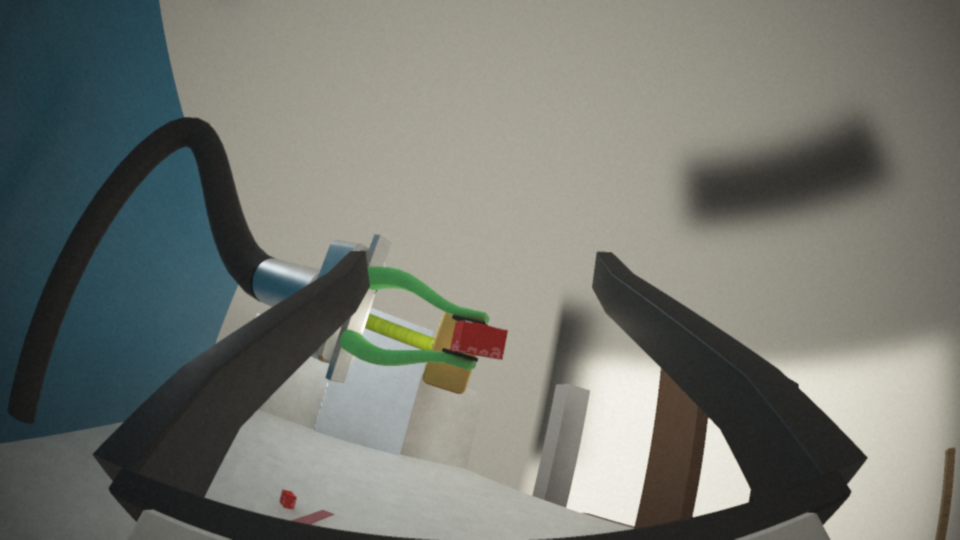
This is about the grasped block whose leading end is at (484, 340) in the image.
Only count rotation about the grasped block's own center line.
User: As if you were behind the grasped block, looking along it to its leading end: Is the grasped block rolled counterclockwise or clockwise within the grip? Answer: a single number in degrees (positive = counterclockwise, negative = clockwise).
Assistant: -5
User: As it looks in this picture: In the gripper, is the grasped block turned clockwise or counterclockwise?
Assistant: Counterclockwise
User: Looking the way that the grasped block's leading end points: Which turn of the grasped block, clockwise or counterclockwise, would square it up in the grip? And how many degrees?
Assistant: Counterclockwise, 5°
